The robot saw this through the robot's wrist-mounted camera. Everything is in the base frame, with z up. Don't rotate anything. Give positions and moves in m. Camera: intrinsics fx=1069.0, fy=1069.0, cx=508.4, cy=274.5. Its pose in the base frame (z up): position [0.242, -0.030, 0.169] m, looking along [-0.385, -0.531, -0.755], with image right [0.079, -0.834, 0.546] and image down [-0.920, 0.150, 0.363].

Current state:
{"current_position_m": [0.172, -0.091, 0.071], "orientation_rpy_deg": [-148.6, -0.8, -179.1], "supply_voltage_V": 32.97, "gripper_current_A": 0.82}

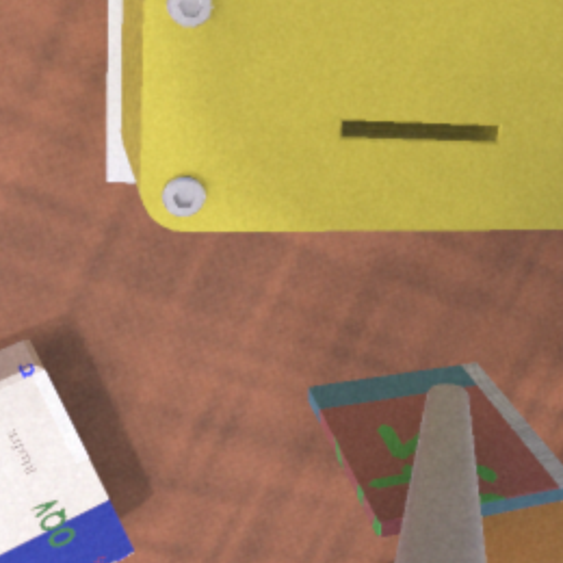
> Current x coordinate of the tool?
0.172
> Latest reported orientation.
[-148.6, -0.8, -179.1]
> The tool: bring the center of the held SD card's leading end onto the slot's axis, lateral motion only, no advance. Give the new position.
[0.201, -0.101, 0.072]
